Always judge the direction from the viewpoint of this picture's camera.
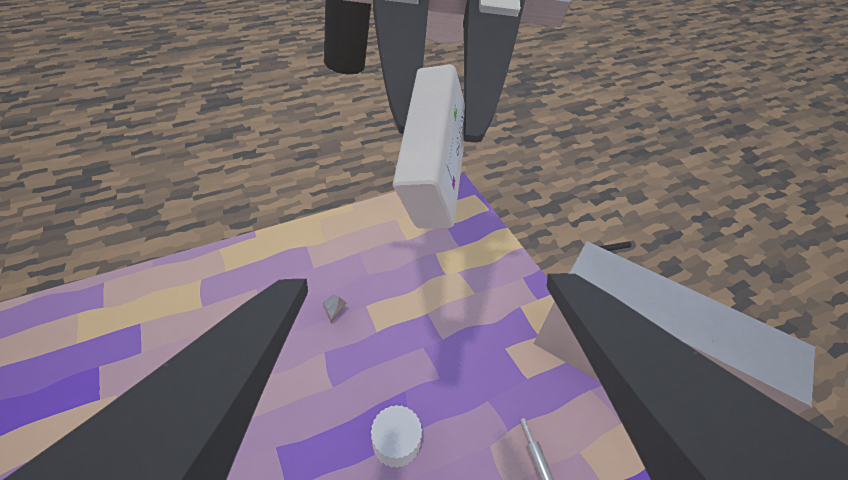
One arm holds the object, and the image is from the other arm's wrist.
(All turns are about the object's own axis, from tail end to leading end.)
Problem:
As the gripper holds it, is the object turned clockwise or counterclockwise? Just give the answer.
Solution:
counterclockwise
